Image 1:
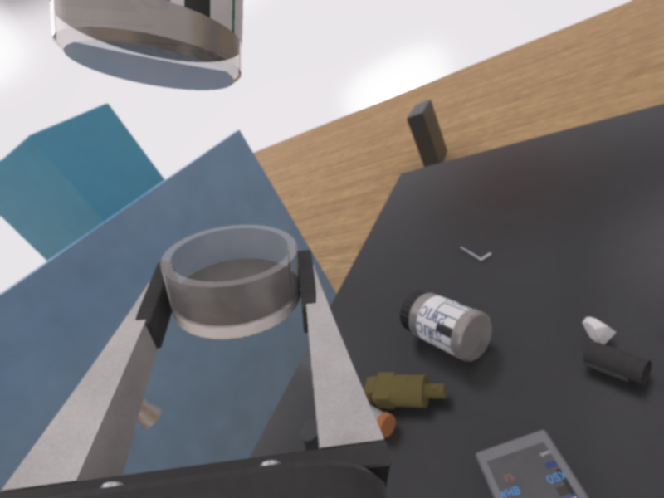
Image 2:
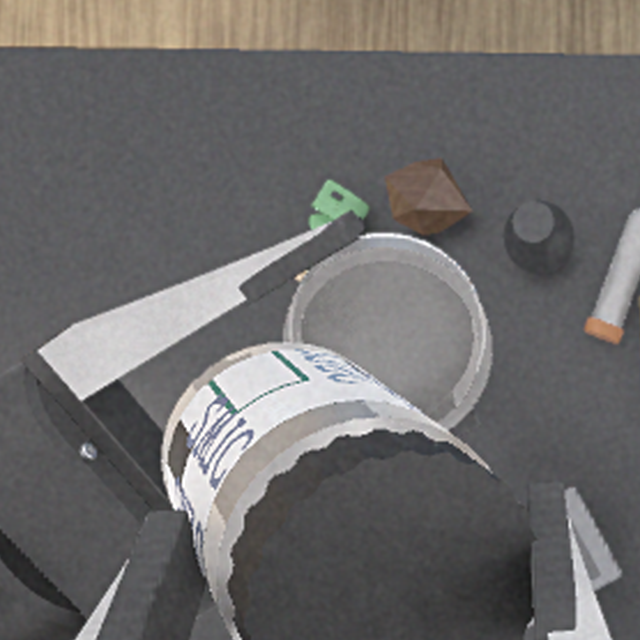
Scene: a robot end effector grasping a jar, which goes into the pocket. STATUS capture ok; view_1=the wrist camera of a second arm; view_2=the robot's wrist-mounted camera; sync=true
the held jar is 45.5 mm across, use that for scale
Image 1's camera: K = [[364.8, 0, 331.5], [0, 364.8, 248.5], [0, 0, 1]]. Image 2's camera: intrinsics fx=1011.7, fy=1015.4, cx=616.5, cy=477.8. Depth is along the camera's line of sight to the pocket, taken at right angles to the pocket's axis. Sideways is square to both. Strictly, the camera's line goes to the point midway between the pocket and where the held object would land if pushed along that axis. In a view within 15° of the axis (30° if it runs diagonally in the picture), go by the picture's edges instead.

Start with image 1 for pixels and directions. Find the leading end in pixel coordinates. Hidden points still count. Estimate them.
[156, 70]
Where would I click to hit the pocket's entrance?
[231, 250]
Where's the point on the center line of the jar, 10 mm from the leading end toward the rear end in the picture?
[155, 31]
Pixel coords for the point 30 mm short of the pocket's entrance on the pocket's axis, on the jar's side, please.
[220, 179]
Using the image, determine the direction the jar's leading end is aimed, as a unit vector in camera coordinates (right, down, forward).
[-0.07, 0.98, 0.17]
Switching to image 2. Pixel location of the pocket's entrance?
[389, 350]
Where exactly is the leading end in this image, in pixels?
[283, 453]
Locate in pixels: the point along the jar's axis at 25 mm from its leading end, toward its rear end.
[315, 491]
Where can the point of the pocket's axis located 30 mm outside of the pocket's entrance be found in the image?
[390, 383]
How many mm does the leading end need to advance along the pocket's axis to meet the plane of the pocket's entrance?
67 mm
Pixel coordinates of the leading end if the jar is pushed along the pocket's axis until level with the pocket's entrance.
[306, 363]
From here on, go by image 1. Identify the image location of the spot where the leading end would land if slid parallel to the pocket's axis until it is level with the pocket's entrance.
[199, 277]
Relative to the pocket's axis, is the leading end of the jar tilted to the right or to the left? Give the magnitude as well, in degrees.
10° left
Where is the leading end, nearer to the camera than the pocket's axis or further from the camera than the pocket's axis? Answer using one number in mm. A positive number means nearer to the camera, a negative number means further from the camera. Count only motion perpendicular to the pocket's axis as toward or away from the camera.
17
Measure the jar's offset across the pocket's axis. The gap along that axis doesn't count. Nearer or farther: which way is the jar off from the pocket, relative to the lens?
Nearer
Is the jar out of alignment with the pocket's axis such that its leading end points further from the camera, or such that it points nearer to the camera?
nearer
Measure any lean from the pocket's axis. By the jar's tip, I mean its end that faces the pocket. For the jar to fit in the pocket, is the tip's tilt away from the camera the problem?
No
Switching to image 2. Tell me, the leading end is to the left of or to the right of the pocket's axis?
left
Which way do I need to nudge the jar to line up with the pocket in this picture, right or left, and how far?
Right, 21 mm
